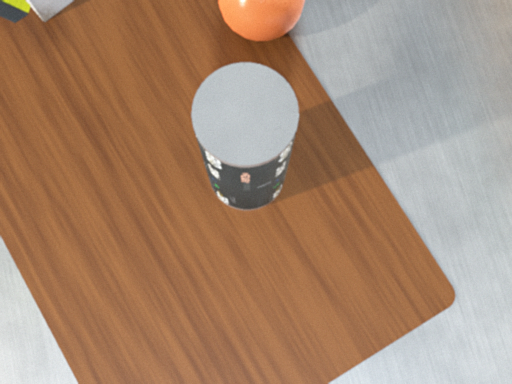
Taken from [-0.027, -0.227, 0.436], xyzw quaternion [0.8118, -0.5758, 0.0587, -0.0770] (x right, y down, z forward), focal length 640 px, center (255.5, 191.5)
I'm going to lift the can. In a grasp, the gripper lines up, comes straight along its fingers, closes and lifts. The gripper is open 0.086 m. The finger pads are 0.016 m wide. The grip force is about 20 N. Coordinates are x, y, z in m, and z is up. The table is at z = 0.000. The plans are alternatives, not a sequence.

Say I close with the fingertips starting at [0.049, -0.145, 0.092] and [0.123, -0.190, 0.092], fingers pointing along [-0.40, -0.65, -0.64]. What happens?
A finger catches its edge, and pushes it aside.

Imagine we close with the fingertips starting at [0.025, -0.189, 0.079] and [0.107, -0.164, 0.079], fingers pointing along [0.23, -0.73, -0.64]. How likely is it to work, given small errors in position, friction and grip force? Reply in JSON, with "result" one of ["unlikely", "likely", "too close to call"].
{"result": "too close to call"}

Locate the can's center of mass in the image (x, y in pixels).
[246, 148]

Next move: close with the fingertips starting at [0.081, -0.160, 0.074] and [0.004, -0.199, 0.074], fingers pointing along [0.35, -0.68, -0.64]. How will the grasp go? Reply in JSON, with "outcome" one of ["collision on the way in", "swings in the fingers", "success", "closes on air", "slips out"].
{"outcome": "slips out"}

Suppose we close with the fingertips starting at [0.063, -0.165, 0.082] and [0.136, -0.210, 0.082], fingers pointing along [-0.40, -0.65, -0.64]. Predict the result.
A finger hits the can on the way in.

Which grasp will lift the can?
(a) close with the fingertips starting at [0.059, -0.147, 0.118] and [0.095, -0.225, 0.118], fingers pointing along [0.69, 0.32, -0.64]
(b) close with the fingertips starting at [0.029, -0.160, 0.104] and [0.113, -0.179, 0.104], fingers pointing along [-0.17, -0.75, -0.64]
(a)

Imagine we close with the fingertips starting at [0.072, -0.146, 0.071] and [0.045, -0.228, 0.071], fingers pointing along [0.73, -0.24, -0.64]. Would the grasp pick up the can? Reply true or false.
true

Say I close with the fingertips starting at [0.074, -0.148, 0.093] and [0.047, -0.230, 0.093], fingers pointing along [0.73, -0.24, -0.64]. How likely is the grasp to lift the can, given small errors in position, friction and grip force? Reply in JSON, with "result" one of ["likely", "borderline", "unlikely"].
{"result": "likely"}

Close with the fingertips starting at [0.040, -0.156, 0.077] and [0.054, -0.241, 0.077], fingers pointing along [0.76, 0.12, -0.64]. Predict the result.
It slips out as the fingers close.

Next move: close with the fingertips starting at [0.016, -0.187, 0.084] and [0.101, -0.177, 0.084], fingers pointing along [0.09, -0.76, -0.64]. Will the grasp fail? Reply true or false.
false

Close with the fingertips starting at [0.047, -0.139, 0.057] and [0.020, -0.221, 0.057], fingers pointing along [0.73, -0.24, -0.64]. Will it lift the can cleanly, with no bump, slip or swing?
No

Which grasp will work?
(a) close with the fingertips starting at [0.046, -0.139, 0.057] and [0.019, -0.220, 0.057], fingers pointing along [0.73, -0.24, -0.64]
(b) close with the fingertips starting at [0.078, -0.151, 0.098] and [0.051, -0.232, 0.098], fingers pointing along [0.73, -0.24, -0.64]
(b)
